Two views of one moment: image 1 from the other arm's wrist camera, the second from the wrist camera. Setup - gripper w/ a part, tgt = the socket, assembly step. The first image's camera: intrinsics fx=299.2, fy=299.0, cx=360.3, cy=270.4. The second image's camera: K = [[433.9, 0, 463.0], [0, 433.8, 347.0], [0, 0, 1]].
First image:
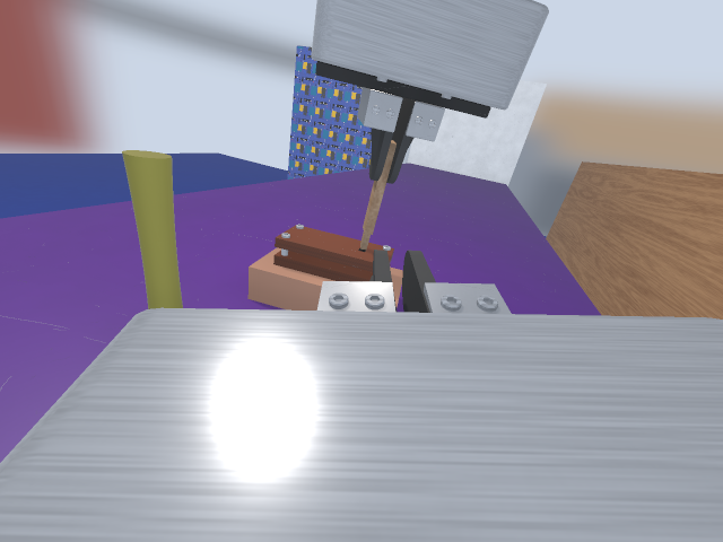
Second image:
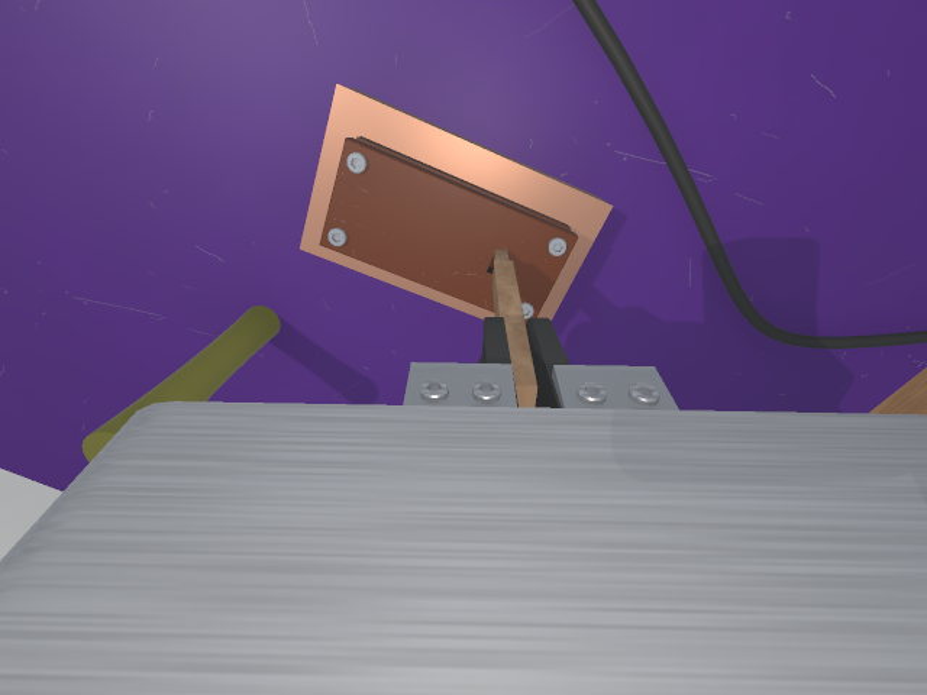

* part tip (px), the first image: (363, 247)
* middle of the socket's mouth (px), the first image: (362, 249)
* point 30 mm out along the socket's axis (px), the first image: (370, 209)
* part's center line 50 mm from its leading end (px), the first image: (380, 181)
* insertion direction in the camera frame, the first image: [-0.18, 0.89, 0.42]
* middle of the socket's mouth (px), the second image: (497, 265)
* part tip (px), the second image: (500, 257)
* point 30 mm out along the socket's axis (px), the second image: (500, 295)
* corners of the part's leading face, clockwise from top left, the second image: (494, 249), (507, 249), (505, 265), (493, 265)
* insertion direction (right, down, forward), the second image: [0.04, -0.45, 0.89]
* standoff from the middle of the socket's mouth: 0.6 mm
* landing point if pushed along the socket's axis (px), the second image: (500, 256)
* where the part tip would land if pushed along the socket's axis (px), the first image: (363, 248)

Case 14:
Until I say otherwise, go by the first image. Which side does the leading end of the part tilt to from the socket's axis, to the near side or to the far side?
far side

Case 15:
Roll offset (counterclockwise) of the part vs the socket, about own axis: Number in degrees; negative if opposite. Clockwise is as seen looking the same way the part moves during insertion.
21

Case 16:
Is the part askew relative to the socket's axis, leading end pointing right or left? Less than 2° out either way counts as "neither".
left

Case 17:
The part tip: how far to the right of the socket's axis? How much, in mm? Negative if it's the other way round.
0.2

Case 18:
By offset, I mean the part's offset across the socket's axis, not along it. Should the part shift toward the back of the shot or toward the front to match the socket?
Toward the front

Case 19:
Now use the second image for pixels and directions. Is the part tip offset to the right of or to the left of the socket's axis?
right
